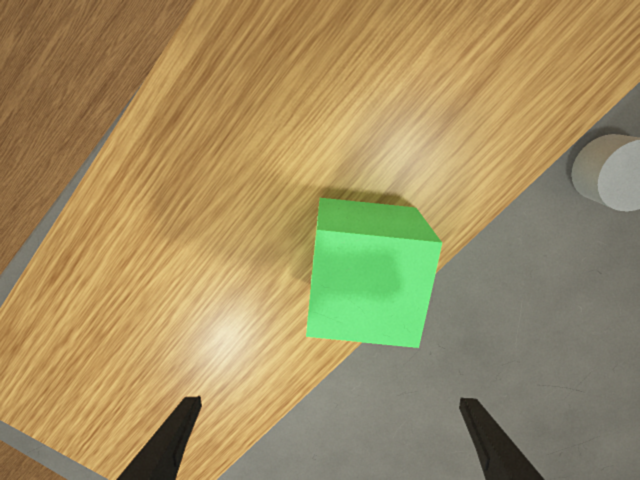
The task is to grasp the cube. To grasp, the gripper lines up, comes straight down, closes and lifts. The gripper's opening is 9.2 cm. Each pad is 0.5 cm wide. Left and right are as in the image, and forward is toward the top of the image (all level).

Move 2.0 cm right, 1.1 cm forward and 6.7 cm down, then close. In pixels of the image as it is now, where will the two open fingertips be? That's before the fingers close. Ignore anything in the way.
[277, 286] and [460, 286]

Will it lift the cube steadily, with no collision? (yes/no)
no

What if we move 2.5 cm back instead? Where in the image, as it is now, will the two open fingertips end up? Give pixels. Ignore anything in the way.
[209, 453] and [452, 455]

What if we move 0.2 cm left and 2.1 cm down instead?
[212, 363] and [439, 364]
